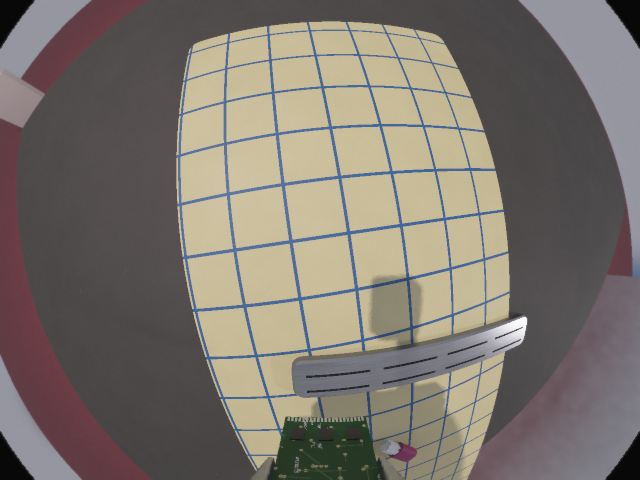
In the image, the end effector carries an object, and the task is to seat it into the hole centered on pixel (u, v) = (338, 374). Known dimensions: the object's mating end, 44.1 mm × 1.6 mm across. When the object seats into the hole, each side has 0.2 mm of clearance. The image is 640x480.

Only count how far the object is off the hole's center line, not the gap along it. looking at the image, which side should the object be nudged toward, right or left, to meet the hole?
right

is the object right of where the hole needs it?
no

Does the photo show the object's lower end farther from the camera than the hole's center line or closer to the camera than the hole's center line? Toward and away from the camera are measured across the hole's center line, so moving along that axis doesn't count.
Farther

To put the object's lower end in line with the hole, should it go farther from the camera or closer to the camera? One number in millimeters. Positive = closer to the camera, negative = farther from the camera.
5

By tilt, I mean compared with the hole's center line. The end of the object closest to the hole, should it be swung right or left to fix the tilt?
It should be swung left.

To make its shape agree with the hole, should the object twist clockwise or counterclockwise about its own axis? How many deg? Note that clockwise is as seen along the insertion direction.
2 deg counterclockwise

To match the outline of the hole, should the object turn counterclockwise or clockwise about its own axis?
Counterclockwise

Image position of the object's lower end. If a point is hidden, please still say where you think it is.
(325, 418)

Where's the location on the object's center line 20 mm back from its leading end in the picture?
(325, 443)

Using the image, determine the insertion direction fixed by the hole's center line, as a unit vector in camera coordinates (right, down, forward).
[-0.07, 0.01, 1.00]

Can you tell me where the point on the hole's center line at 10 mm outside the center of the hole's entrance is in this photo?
(340, 382)

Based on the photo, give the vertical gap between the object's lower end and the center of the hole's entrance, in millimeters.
37

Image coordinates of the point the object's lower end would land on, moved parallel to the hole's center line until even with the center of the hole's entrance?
(320, 383)
